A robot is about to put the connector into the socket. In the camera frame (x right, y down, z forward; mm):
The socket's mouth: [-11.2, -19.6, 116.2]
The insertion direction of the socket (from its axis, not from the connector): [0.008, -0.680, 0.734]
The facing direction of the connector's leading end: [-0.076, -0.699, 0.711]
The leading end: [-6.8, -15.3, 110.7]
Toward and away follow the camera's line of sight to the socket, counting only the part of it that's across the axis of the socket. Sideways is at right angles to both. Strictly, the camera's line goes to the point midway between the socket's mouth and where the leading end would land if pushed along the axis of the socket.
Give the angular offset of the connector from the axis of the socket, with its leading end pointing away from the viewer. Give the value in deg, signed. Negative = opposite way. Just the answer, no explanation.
-1

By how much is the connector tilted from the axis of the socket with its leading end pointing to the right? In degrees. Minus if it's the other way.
-5

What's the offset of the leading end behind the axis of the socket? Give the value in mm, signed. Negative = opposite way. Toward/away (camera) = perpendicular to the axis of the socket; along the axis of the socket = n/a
-1

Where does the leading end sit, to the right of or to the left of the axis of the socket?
Right
